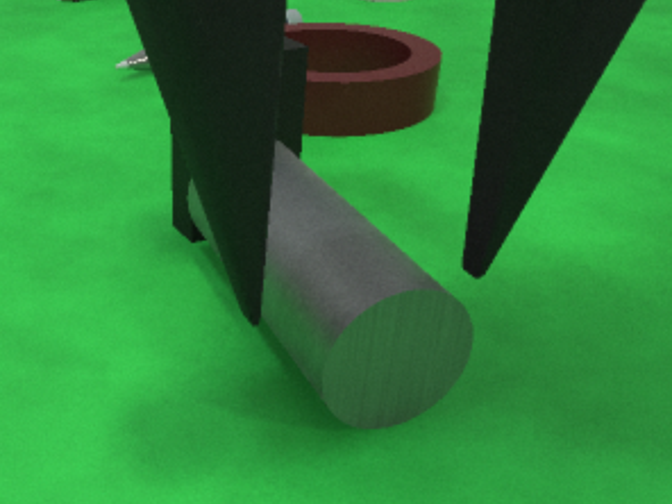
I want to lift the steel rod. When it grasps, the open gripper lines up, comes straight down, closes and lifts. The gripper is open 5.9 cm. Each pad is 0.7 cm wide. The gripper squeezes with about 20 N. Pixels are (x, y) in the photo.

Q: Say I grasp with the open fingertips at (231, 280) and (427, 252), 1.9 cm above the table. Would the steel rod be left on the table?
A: No
